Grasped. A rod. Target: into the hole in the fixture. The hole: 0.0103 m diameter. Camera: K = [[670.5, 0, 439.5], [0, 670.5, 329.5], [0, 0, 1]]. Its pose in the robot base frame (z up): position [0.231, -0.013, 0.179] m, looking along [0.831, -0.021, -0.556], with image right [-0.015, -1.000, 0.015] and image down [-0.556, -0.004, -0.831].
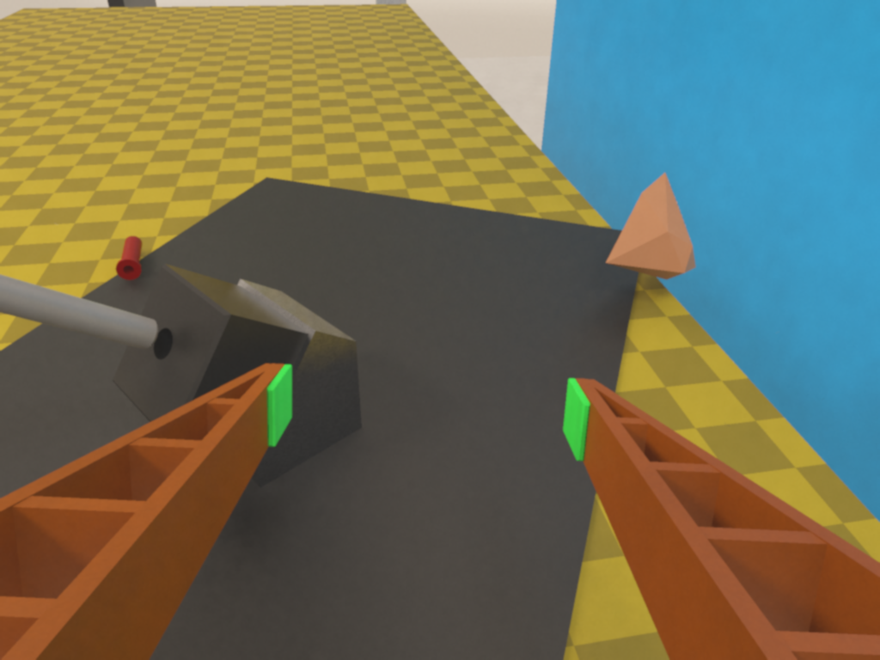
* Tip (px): [151, 335]
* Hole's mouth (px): [163, 343]
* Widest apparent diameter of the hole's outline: 32 px
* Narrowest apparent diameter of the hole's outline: 18 px
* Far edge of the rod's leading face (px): [145, 334]
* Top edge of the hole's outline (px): [166, 328]
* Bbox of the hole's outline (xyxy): [153, 327, 172, 359]
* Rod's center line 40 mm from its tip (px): [12, 297]
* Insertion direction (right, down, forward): [0.57, 0.19, 0.80]
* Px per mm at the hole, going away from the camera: 1.8
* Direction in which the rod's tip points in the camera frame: [0.61, 0.26, 0.75]
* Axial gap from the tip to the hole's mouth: 5 mm
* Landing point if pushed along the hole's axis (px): [166, 337]
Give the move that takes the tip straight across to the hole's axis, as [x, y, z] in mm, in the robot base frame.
[-0.7, 1.1, -1.8]
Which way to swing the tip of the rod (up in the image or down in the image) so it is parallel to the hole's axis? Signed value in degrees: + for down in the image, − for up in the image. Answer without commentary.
-4
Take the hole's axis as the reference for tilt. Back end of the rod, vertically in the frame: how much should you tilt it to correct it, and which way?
4°, down
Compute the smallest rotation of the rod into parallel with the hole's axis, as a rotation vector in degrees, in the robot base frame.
[0, -4, 4]
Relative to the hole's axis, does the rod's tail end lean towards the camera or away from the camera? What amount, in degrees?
Away, 4°
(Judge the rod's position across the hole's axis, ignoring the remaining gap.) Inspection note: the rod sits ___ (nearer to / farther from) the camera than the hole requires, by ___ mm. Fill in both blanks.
Nearer to, 1 mm
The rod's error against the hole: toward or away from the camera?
Toward
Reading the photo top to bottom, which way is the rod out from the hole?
Toward the top
